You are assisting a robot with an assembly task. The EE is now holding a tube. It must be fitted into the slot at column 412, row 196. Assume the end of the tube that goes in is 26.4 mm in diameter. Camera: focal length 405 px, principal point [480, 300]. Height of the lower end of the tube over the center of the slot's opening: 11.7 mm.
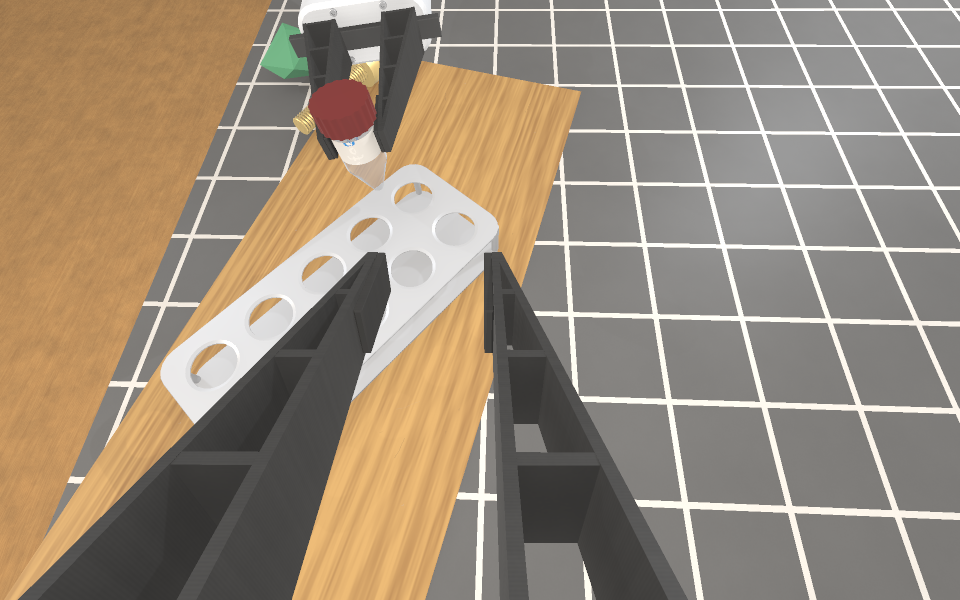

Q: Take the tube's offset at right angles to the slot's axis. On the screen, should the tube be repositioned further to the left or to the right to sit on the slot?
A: It should be repositioned further to the right.
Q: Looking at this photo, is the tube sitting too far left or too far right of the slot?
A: It's sitting too far left.
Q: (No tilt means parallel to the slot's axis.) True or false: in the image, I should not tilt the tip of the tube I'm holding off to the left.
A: False
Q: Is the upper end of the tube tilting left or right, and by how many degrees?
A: Left, 4 degrees
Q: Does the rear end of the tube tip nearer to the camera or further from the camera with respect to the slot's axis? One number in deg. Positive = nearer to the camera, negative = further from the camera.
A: -4
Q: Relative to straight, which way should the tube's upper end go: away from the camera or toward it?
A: Its upper end should go toward the camera.
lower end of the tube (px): [378, 186]
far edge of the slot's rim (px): [408, 182]
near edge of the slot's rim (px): [417, 211]
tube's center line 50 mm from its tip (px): [350, 125]
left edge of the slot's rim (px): [394, 201]
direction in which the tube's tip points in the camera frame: [0.10, 0.46, 0.88]
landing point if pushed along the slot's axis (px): [382, 198]
